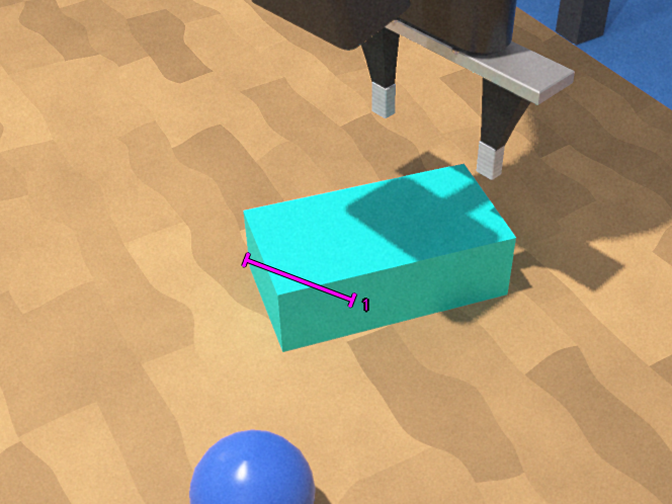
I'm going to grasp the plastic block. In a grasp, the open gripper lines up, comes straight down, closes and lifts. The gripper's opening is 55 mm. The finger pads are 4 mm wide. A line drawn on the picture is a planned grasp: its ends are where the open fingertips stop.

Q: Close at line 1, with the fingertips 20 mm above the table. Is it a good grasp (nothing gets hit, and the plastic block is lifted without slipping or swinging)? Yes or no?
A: No
